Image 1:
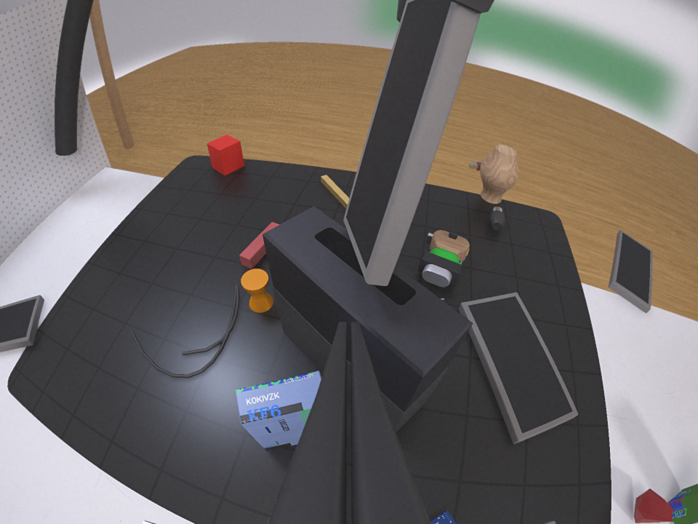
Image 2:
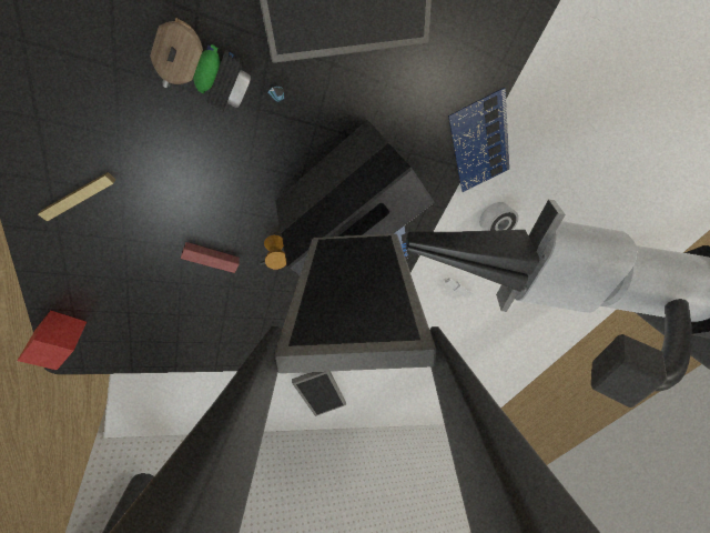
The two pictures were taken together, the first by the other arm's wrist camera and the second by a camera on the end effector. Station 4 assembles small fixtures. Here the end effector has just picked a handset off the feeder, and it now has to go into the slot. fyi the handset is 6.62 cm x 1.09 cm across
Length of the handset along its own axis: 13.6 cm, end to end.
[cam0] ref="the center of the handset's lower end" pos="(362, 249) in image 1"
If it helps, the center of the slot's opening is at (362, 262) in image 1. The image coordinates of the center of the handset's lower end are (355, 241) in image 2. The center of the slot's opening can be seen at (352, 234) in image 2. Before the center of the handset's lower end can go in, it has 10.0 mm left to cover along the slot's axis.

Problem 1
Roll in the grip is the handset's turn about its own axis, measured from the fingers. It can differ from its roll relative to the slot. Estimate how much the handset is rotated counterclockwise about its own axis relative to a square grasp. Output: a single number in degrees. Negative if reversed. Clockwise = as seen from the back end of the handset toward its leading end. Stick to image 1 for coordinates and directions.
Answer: 3

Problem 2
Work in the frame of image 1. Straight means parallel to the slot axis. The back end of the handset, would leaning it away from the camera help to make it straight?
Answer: No

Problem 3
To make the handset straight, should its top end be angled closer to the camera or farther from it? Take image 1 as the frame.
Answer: It should be angled closer to the camera.

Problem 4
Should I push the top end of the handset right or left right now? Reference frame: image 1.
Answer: Left

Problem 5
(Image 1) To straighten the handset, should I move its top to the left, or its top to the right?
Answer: Top to the left

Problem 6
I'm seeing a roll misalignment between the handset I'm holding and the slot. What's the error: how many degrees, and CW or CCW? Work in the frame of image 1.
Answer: 35° CW

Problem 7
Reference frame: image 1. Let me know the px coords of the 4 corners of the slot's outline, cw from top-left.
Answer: (312, 236), (330, 226), (418, 292), (401, 307)

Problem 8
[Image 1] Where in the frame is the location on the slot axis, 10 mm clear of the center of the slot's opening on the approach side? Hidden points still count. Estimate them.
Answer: (363, 249)

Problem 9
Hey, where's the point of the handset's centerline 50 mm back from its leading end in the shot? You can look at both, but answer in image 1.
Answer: (390, 159)

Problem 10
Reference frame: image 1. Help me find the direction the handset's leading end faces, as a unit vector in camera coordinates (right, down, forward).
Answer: [-0.25, 0.83, 0.49]

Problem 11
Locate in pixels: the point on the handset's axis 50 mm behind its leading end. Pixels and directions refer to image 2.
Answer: (355, 269)

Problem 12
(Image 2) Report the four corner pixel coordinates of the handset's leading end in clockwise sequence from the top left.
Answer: (313, 238), (396, 234), (396, 244), (314, 249)

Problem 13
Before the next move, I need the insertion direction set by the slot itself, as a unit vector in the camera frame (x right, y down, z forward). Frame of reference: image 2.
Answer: [-0.25, -0.62, 0.74]

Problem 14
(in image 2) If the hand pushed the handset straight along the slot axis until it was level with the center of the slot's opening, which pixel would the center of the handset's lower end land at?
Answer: (351, 234)

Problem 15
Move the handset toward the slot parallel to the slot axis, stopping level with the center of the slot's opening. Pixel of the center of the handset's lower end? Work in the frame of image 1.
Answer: (361, 262)
